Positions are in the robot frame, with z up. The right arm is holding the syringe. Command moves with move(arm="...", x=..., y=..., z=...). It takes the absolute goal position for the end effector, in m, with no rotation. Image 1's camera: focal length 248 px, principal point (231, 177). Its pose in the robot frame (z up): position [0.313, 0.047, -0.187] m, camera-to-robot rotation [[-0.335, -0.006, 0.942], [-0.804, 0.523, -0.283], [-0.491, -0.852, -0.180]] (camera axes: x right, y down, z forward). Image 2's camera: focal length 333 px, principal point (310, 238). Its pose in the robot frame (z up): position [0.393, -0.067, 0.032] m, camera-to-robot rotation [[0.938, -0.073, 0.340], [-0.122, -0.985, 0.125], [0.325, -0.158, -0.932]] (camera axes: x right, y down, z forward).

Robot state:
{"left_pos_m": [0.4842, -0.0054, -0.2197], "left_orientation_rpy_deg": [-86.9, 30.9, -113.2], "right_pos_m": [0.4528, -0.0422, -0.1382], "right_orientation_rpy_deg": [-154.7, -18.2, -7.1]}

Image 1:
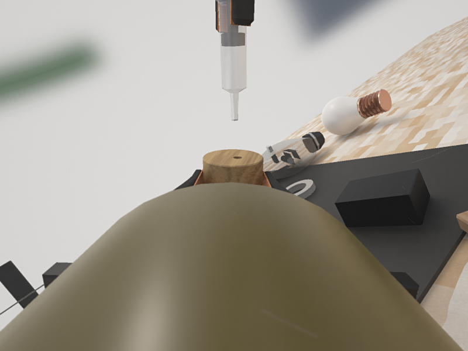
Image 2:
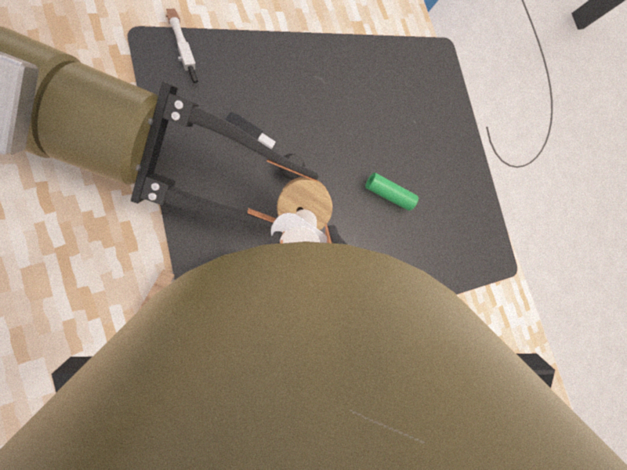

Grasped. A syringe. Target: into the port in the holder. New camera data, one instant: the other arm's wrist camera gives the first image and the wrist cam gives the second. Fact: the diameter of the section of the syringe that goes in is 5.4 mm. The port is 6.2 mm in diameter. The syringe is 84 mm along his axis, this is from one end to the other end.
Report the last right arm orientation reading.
[-154.7, -18.2, -7.1]
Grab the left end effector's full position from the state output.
[0.4842, -0.0054, -0.2197]
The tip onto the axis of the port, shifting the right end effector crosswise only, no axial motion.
move(arm="right", x=0.4490, y=-0.0423, z=-0.1397)
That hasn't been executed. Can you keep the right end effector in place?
move(arm="right", x=0.4528, y=-0.0422, z=-0.1382)
